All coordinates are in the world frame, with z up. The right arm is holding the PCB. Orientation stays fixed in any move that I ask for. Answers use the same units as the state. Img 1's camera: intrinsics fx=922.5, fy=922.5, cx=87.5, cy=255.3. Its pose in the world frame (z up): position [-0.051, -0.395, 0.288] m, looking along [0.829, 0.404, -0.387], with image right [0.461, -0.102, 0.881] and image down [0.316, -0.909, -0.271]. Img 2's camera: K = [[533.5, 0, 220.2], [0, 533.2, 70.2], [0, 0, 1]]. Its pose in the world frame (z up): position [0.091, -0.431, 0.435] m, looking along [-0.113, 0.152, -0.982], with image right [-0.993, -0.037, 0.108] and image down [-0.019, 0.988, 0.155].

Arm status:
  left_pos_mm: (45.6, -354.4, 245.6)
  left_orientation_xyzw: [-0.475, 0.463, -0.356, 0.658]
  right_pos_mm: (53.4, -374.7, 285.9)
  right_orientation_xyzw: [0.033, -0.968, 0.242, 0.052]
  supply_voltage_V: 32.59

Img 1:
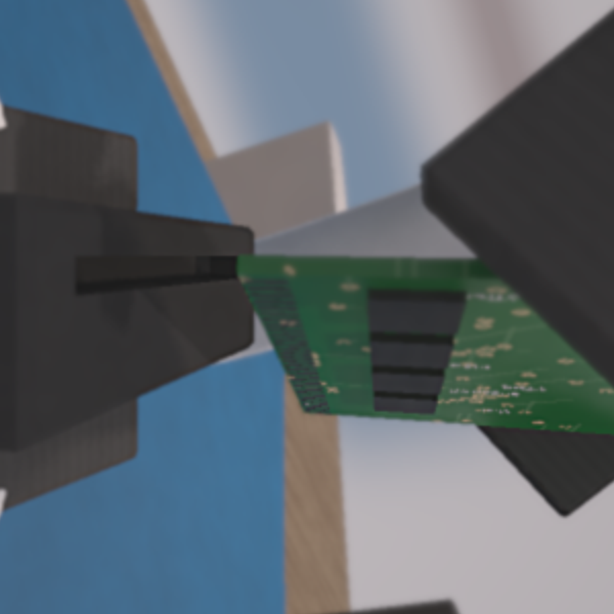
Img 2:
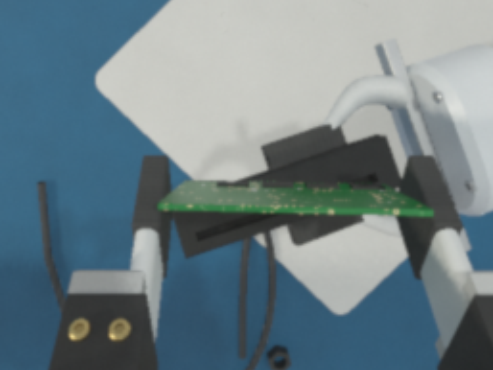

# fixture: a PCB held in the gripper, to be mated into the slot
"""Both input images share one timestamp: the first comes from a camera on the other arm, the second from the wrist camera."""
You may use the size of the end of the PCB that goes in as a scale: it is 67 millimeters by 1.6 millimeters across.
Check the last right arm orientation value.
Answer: [0.033, -0.968, 0.242, 0.052]
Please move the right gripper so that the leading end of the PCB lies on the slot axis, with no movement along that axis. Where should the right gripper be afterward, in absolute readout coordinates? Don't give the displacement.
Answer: (50.9, -365.7, 288.5)
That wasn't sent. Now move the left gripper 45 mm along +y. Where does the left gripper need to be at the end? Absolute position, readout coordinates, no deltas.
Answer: (45.6, -309.4, 245.6)
